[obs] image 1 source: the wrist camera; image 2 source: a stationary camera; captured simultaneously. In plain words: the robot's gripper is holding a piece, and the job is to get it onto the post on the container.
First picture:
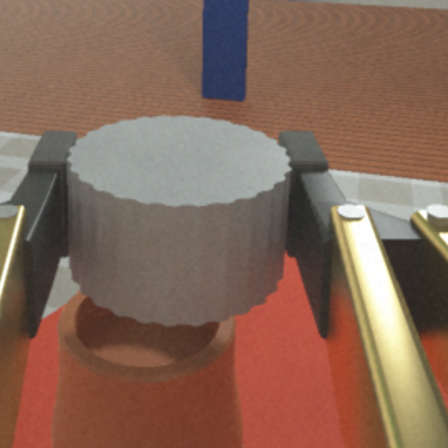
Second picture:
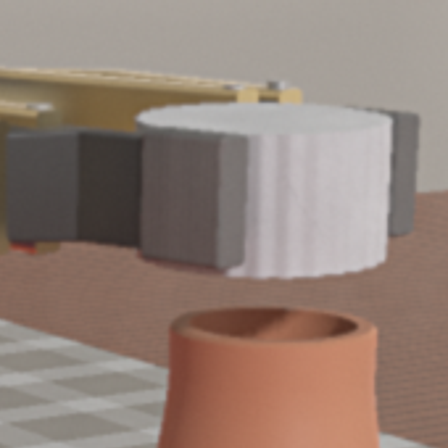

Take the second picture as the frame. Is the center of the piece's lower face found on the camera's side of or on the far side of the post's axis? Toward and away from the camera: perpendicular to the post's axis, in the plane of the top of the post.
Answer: Camera's side
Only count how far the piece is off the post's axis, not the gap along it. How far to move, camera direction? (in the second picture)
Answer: 6 mm away from the camera.
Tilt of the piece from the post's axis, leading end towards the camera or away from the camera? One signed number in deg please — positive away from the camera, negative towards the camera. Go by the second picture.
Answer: 1
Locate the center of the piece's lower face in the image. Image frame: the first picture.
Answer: (176, 258)
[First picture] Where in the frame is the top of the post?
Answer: (147, 316)
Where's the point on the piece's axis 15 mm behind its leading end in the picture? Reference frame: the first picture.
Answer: (178, 194)
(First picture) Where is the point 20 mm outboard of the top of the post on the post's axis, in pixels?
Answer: (146, 234)
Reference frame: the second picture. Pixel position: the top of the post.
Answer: (273, 323)
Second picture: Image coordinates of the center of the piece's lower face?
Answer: (260, 254)
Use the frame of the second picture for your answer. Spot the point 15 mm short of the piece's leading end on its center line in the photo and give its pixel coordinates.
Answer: (262, 170)
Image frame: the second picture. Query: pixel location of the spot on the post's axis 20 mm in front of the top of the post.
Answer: (277, 215)
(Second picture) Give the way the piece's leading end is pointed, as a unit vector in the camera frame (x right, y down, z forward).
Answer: [0.00, 0.92, 0.39]
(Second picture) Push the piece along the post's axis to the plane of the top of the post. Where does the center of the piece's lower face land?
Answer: (257, 329)
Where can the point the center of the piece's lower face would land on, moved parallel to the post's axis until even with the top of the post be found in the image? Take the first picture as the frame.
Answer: (176, 313)
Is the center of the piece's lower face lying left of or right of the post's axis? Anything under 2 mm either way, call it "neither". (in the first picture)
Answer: Right
